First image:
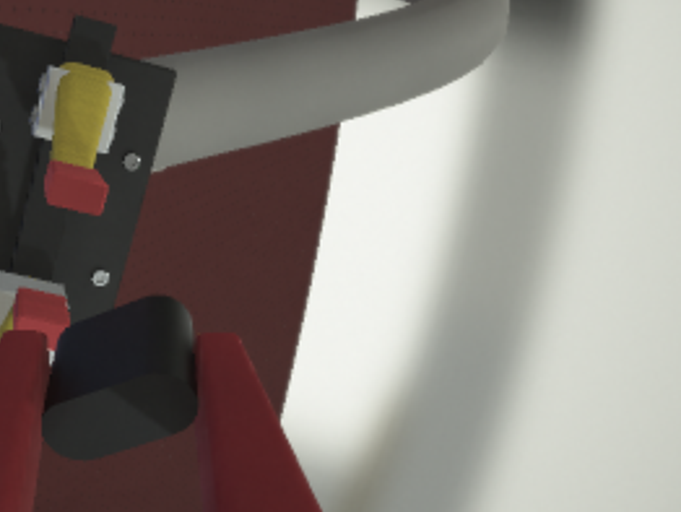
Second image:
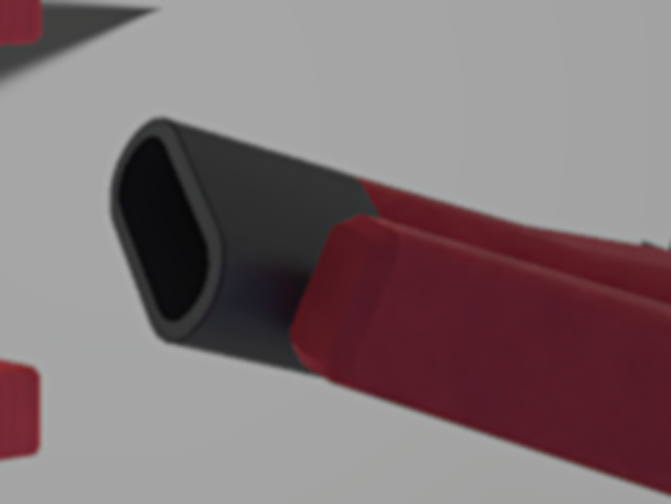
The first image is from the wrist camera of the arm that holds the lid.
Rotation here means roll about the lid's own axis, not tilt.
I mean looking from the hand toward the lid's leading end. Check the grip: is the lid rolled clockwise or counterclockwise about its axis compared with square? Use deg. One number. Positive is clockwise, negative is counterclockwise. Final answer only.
-26
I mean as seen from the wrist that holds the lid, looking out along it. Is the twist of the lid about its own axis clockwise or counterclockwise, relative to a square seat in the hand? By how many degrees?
26° counterclockwise
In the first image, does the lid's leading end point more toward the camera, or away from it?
away
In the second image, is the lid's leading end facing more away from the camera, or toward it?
toward
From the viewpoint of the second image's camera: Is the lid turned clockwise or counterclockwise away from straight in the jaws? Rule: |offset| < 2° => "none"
clockwise
